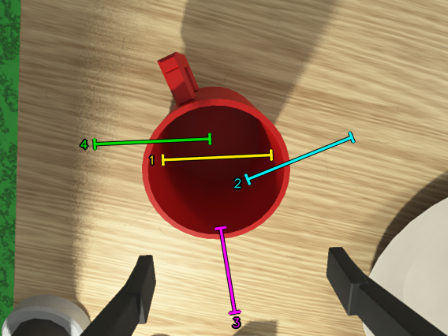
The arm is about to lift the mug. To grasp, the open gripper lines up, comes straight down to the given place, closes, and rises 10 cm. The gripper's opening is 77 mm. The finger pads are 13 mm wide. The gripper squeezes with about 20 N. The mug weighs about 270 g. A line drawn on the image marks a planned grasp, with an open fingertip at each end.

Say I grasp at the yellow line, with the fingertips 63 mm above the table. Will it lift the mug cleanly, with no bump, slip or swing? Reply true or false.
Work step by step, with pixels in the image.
Open fingertips: (163, 159) and (271, 155)
Way in: a finger hits the mug at (145, 190).
Answer: false
